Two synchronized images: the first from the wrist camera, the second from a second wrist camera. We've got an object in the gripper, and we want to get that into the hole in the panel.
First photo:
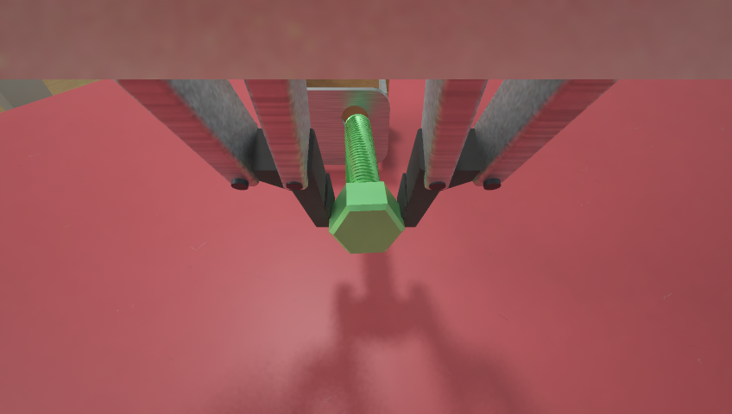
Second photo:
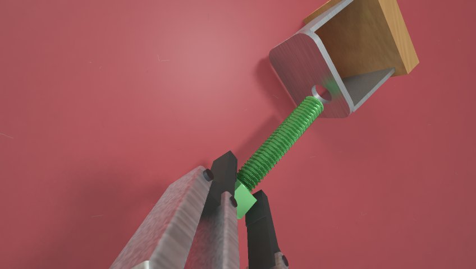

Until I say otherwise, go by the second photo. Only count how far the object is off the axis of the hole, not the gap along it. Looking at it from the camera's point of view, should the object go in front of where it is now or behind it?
front
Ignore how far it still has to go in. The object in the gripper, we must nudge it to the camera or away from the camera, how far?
To the camera, 1.2 mm.
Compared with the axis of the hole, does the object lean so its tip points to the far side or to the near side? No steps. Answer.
Far side
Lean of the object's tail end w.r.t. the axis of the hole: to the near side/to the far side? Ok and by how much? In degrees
2.3° to the near side
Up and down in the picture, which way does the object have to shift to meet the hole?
Up
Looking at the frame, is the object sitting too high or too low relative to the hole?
Too low
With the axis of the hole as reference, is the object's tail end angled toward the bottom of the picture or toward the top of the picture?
Down
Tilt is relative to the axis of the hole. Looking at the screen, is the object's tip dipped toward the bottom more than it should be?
No
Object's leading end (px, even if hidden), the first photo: (357, 125)
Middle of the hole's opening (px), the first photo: (354, 118)
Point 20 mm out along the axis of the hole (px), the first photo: (354, 134)
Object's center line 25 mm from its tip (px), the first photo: (359, 145)
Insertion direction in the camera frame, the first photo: [0.00, -0.69, 0.73]
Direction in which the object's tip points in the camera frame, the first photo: [-0.06, -0.63, 0.77]
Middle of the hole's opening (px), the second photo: (321, 94)
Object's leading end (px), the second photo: (314, 104)
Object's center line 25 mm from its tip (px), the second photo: (292, 127)
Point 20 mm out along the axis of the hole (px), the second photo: (302, 111)
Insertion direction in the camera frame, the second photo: [0.74, -0.64, 0.20]
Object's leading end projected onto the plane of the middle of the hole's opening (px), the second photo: (322, 96)
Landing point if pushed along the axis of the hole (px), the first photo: (358, 119)
